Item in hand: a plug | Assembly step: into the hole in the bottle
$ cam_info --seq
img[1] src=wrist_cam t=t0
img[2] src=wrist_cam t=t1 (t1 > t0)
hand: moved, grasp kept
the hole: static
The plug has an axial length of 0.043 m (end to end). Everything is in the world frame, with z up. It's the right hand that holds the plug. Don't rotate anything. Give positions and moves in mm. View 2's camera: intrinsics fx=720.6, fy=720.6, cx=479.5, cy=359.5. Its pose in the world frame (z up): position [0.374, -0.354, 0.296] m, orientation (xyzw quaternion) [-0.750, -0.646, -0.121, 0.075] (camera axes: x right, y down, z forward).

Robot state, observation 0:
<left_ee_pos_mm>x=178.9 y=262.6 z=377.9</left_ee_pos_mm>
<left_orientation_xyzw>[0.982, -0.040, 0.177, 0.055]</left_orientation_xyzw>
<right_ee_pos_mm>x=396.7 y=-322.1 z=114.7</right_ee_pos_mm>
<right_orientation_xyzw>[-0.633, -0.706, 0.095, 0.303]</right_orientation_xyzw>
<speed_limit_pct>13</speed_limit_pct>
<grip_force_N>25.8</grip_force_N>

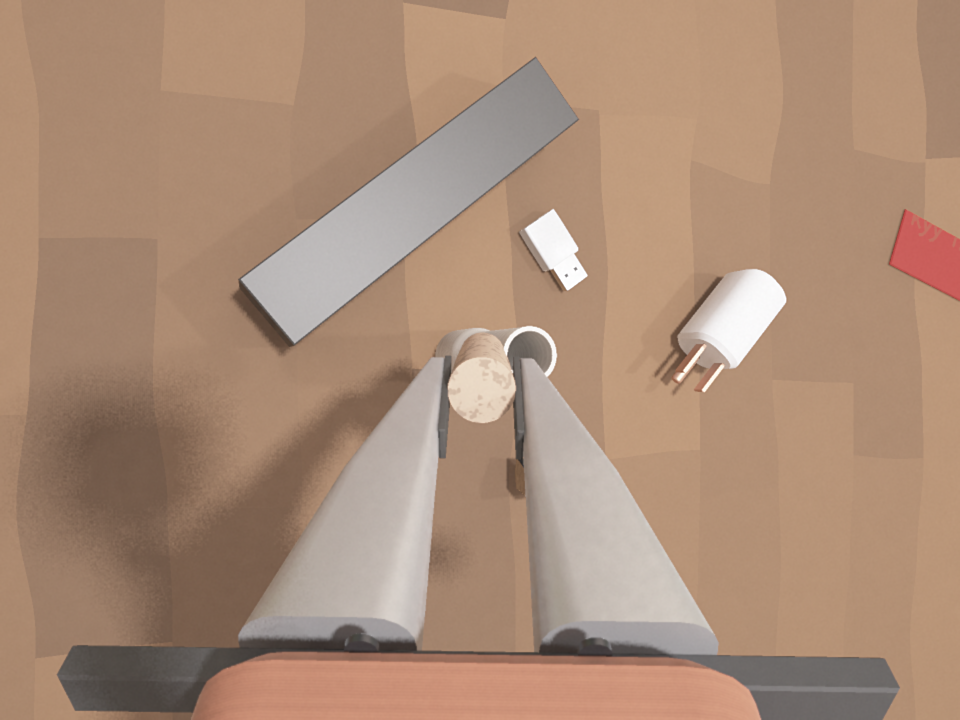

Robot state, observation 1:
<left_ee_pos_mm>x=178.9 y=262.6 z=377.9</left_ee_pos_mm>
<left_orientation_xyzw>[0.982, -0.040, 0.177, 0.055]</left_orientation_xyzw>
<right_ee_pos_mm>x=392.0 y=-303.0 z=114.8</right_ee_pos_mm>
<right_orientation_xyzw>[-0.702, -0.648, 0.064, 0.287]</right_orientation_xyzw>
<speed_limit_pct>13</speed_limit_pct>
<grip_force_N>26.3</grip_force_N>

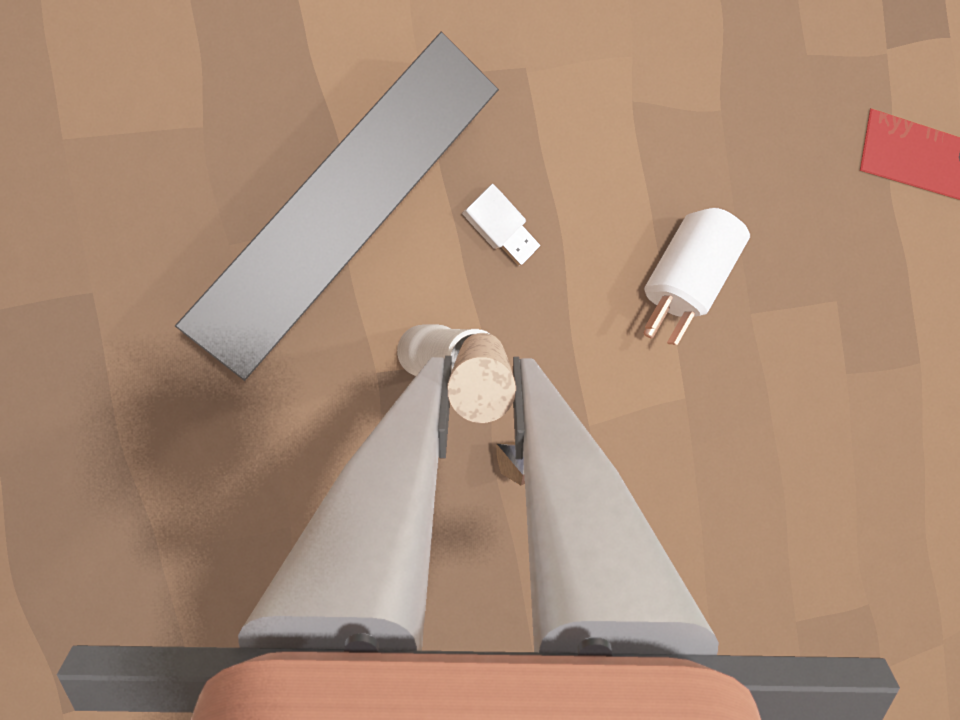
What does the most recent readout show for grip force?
26.3 N
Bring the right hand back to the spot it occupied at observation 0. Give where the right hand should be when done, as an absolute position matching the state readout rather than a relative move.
x=396.7 y=-322.1 z=114.7
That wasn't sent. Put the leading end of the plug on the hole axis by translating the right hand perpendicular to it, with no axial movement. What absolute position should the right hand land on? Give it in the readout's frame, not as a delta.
x=393.7 y=-303.0 z=114.8
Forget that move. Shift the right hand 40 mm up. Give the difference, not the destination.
x=0.0 y=0.0 z=40.0
